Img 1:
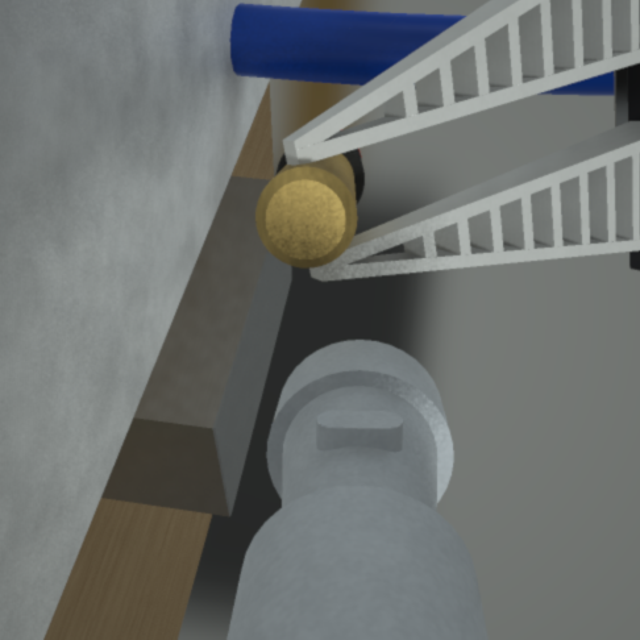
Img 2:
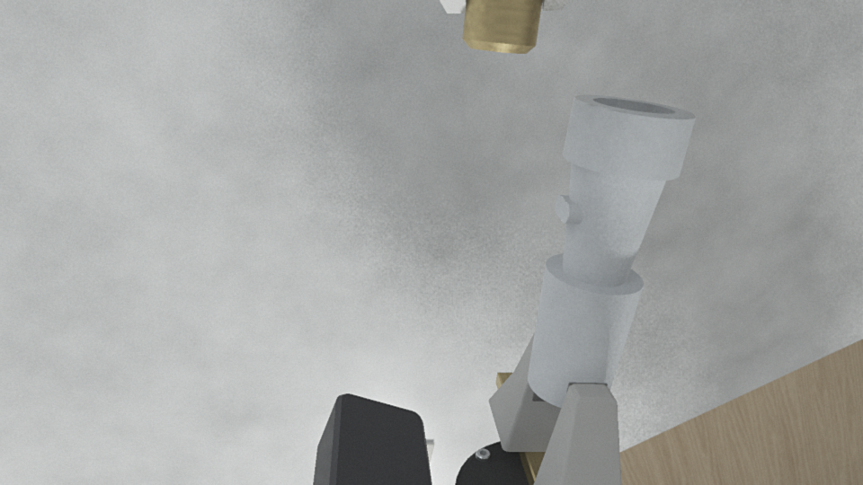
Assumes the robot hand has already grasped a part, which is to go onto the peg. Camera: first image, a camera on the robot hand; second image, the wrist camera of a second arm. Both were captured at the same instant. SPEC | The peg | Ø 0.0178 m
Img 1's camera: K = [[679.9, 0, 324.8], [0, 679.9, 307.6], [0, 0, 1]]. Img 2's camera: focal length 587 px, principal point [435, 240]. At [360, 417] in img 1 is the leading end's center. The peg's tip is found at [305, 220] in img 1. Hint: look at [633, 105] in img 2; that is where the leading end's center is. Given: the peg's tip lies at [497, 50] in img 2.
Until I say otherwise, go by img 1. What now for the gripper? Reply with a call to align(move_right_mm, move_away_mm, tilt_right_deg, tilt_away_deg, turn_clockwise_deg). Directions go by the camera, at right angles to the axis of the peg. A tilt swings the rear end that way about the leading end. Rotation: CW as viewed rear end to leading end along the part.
align(-11.7, -31.8, 1, 1, 0)
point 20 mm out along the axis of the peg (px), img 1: [297, 243]
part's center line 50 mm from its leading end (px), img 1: [357, 627]
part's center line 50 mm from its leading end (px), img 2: [589, 291]
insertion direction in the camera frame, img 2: [0.09, -0.93, -0.35]
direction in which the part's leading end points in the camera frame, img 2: [0.11, -0.92, -0.37]
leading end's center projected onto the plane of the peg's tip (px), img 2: [641, 66]
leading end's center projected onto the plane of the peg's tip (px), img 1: [359, 395]
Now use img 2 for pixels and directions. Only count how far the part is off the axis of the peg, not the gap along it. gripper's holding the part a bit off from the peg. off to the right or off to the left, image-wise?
to the right
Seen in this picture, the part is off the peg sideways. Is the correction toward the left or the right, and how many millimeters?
Toward the left, 33.9 mm
